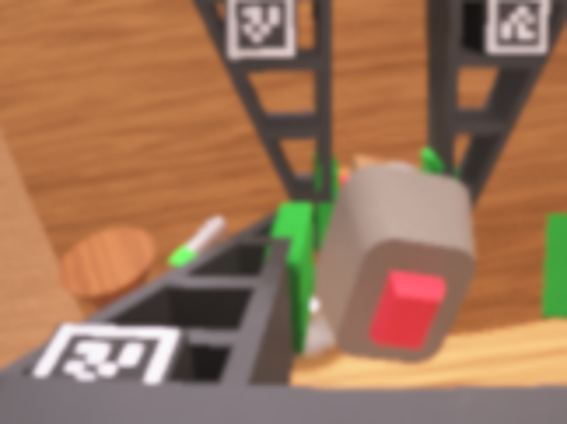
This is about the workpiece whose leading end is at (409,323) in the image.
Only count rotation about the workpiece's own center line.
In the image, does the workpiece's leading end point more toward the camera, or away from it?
toward
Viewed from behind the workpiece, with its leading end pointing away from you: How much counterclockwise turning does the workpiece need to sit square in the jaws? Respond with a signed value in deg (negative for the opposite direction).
-14
